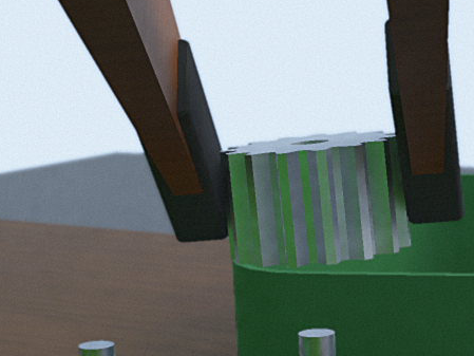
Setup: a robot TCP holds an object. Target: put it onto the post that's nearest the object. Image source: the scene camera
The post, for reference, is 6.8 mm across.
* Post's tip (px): (316, 332)
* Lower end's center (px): (320, 250)
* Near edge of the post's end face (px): (316, 336)
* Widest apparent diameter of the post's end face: 36 px
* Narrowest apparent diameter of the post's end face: 8 px
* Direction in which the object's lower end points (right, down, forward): [0.11, 0.99, 0.08]
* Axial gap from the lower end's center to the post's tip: 15.5 mm
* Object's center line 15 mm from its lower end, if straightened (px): (316, 170)
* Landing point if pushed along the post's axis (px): (325, 332)
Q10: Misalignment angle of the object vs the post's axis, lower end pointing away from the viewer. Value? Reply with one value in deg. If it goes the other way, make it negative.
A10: -1
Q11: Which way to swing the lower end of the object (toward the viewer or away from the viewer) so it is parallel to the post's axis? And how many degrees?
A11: 1° away
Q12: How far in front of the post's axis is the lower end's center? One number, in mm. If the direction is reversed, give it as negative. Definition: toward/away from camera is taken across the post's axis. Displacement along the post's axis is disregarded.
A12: -0.2
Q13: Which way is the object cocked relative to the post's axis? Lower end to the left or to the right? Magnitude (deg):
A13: 2° right
